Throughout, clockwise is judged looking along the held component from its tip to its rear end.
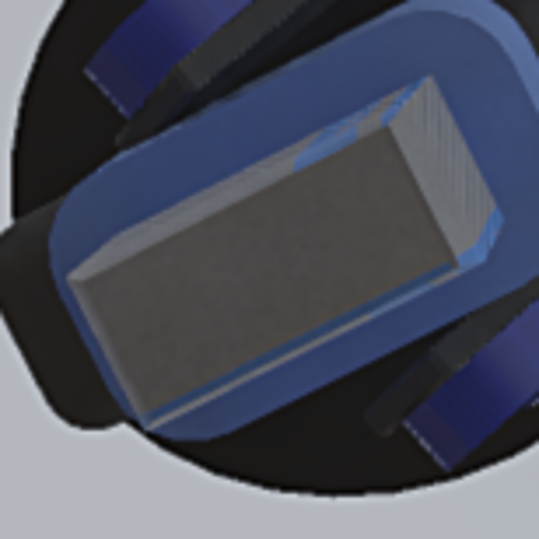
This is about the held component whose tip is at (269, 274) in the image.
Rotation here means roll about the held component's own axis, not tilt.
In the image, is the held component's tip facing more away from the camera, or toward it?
Toward
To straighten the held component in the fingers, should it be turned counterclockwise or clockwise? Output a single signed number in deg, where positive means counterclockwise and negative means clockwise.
+16
